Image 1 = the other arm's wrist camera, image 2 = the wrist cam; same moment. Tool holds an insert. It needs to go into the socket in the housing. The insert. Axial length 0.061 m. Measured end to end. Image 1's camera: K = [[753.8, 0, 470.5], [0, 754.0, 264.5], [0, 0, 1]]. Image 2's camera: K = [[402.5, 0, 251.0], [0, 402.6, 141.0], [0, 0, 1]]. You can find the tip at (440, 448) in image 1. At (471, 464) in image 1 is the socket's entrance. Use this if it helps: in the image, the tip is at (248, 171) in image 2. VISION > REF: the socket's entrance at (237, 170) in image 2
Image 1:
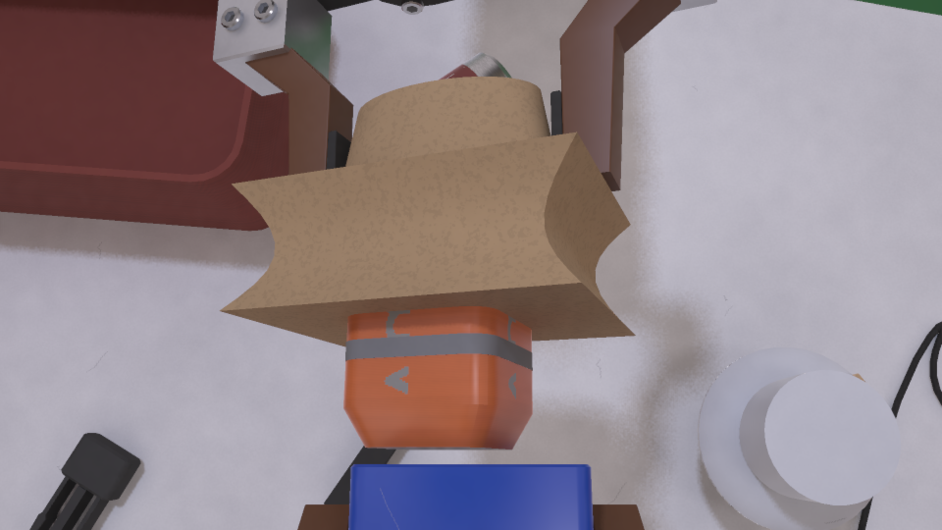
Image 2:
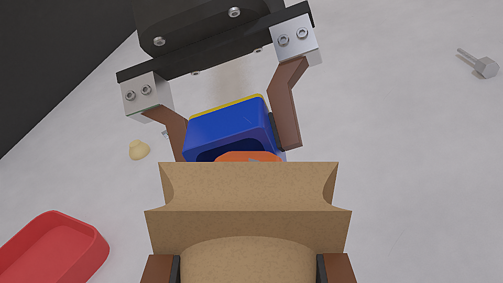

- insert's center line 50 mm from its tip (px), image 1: (446, 161)
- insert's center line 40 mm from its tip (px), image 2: (248, 255)
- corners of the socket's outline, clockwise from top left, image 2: (191, 155), (257, 134), (281, 184), (219, 202)
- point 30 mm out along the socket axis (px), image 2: (236, 228)
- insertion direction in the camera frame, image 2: [-0.01, -0.60, 0.80]
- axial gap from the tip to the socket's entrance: 2.5 mm
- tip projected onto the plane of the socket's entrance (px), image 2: (248, 166)
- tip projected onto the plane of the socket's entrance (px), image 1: (440, 464)
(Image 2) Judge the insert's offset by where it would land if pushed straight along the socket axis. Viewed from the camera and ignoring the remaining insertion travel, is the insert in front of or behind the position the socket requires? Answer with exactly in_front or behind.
in_front
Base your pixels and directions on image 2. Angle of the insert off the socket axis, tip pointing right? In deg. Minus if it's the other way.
0
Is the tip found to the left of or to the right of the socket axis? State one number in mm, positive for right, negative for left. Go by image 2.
4.4
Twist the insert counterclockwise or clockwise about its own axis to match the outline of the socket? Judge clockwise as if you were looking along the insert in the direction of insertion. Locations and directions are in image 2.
counterclockwise
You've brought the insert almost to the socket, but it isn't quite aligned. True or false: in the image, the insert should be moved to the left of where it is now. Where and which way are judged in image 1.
False
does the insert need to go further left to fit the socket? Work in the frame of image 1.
no
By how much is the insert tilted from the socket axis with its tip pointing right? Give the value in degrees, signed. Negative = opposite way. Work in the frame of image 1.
0
